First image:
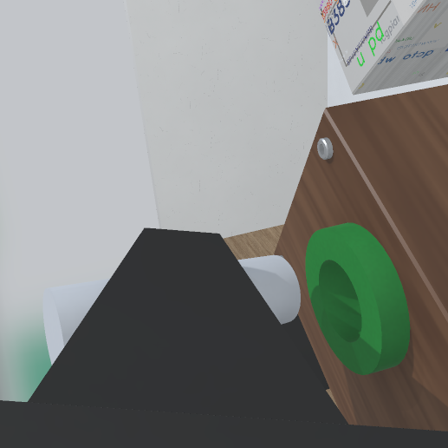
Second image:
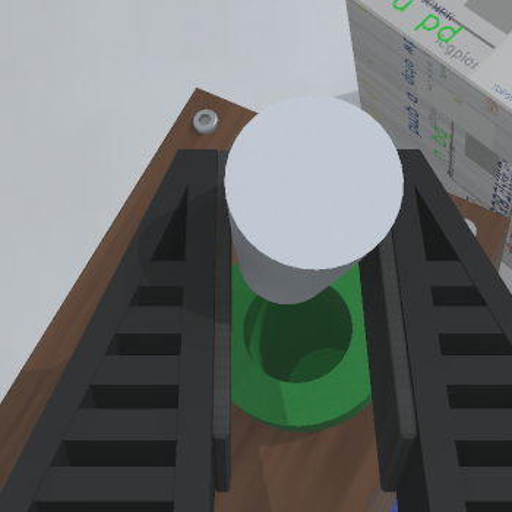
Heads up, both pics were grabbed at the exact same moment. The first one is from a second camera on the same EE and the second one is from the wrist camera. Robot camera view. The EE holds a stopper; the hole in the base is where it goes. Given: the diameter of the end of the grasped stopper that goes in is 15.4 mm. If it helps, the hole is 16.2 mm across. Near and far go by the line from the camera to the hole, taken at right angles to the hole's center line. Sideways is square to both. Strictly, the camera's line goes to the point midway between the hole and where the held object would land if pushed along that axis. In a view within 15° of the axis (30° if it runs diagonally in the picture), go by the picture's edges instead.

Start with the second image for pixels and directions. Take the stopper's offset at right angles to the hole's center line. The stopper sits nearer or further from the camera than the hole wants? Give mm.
Further, 7.6 mm.
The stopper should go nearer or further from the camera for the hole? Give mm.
Nearer, 7.6 mm.
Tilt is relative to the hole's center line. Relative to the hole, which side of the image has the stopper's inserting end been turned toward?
Left
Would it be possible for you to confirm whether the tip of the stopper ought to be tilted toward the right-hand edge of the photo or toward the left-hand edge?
It ought to be tilted toward the right-hand edge.
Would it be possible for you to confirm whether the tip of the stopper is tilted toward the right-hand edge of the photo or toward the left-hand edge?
It is tilted toward the left-hand edge.
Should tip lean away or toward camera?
toward
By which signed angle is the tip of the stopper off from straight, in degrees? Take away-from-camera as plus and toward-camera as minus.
+15°
